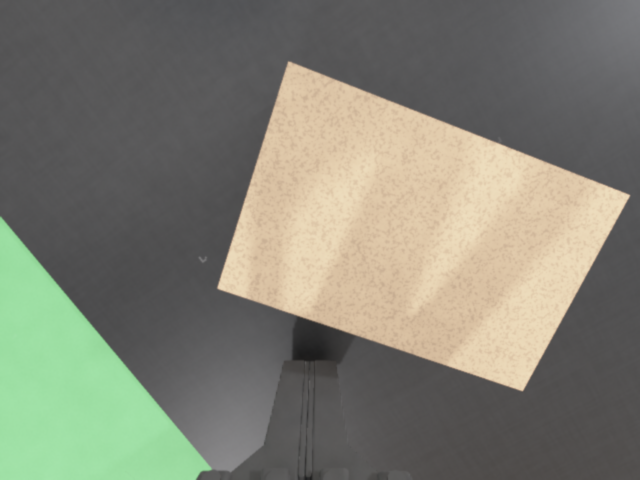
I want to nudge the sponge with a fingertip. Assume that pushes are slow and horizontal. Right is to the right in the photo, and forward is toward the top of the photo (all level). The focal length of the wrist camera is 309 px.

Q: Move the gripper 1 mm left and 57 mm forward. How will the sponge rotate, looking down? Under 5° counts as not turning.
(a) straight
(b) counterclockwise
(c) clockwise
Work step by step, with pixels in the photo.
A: The push goes from [309, 374] to [305, 222].
In the photo, it goes mostly up.
The center of mass is at [404, 234]. Projected to the push's height, it's at [398, 231].
The push's line passes left of the center of mass.
Pushing up, left of the center of mass, turns it clockwise.
Answer: c

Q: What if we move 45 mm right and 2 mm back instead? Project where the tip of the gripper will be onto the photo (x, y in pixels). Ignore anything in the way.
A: [431, 378]
